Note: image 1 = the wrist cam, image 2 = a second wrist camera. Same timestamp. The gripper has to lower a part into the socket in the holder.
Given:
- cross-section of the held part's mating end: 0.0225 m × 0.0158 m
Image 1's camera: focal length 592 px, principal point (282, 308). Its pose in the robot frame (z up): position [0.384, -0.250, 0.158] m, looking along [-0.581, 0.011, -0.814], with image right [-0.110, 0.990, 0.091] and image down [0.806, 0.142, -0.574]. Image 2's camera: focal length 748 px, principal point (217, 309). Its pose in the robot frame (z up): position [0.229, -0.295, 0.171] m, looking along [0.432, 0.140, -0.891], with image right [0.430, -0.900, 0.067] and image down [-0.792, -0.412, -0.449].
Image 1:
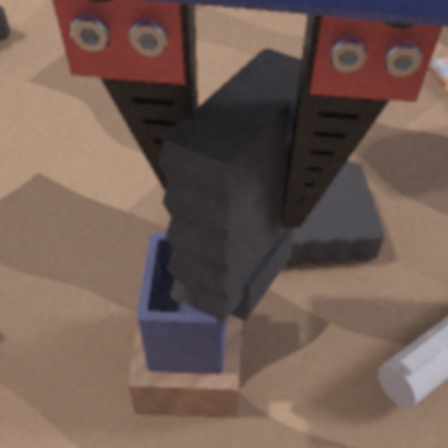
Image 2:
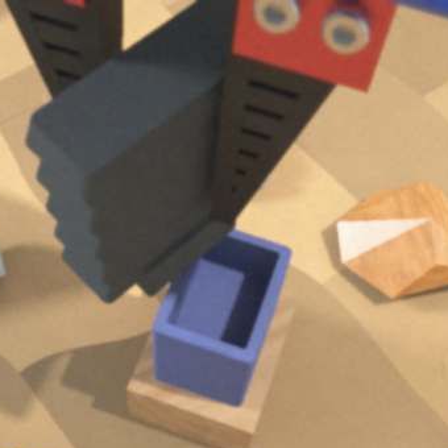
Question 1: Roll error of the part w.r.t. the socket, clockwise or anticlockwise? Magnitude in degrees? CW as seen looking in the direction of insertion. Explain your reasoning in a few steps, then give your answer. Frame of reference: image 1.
Across its tip, its midline runs from (217, 275) to (263, 295)
Matched to the socket, that would run from (213, 284) to (266, 286)
So it's rolled about 27° clockwise
Answer: Clockwise, 27°
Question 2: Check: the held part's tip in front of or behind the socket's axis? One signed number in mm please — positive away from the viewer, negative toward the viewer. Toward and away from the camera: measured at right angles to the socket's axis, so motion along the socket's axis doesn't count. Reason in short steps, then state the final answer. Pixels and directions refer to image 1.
Image 1: tip at (240, 285), socket at (185, 274)
Image 2: tip at (166, 245), socket at (225, 286)
Let g be the gap along the axis, d the offset away from image 1's camera, and s the offset to the right in image 1
s ≈ 13.2 mm
In image 1 it looks -3.3 mm out along the axis: 0.62 g + 0.78 d - 0.06 s = -3.3
In image 2 it looks 6.2 mm out along the axis: 0.48 g - 0.87 d + 0.1 s = 6.2
Solving: g = 1.8 mm, d = -4.6 mm
Answer: -4.6
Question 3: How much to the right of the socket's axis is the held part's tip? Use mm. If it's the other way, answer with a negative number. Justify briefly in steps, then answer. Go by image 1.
Tip at (240, 285), socket at (185, 274)
Gap along the axis ≈ 1.7 mm
Pushed straight in, it lands at (239, 289)
Its miss has a component of 54.3 px to the right
Scale that way ≈ 4.12 px/mm
Offset = 54.3 / 4.12 = 13.2 mm
Answer: 13.2
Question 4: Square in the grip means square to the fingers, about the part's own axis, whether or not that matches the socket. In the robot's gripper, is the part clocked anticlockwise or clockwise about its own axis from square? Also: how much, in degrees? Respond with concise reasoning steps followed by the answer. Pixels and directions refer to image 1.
Across its tip, its midline runs from (217, 275) to (263, 295)
Square in the fingers, that would run from (213, 284) to (266, 286)
So it's rolled about 27° clockwise
Answer: Clockwise, 27°
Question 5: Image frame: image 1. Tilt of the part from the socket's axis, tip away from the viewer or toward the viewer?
Toward
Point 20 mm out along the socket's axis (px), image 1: (181, 217)
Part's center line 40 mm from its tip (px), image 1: (247, 146)
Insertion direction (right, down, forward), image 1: [-0.09, 0.57, 0.81]
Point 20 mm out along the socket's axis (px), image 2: (233, 230)
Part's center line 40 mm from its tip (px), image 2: (163, 117)
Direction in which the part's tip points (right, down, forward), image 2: [-0.05, 0.39, 0.92]
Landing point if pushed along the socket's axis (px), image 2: (166, 249)
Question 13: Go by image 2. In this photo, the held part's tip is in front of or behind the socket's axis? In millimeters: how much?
Behind, 7.2 mm
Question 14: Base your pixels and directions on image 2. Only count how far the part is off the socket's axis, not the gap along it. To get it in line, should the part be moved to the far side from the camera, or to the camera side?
To the camera side, 7.2 mm.
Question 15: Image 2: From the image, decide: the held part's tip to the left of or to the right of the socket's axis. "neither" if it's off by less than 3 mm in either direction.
Left
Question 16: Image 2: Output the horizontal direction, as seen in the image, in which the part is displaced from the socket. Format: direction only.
left
